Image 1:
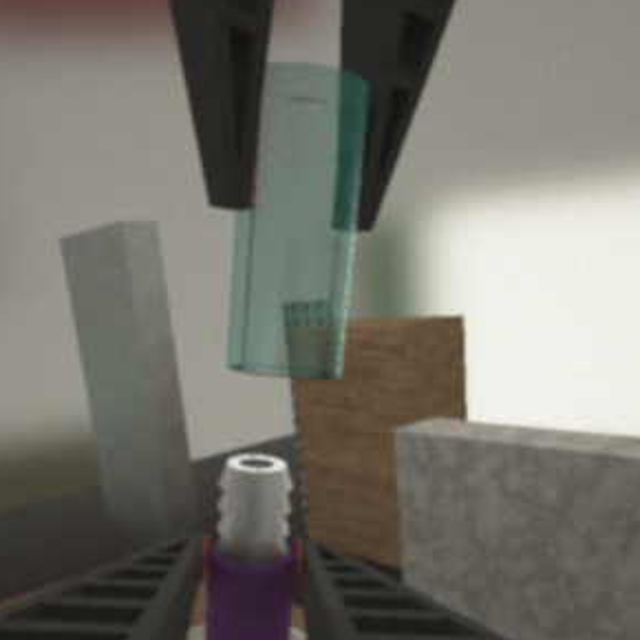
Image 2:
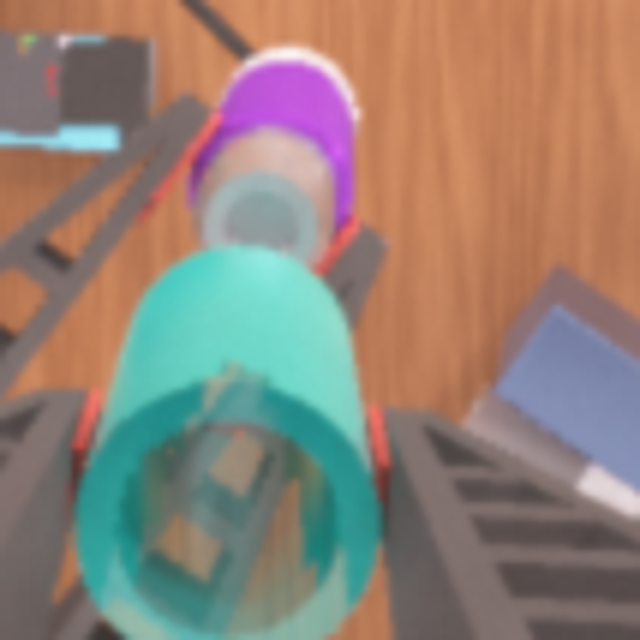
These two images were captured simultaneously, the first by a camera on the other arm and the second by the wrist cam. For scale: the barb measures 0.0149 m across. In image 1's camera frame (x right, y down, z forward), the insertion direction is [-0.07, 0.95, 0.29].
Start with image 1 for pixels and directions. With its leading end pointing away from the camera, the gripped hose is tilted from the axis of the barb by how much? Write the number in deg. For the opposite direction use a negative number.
-3
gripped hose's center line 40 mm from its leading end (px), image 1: [302, 132]
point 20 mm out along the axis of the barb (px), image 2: [250, 272]
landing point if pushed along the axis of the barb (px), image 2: [250, 304]
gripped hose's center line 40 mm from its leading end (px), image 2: [229, 494]
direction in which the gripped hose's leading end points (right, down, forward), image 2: [-0.03, -0.19, 0.98]
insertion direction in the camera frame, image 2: [0.01, -0.21, 0.98]
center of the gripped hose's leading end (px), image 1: [283, 371]
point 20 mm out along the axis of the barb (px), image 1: [262, 362]
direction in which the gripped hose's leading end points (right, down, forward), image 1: [-0.09, 0.97, 0.25]
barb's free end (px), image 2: [261, 227]
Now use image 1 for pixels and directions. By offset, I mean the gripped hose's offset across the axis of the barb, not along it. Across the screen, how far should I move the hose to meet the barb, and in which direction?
4.0 mm to the left
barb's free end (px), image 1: [256, 463]
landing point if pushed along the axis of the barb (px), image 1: [276, 474]
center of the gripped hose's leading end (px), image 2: [238, 356]
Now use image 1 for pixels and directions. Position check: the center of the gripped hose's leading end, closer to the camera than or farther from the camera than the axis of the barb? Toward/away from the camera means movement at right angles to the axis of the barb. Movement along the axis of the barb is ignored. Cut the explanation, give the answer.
closer
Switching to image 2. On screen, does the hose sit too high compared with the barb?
No
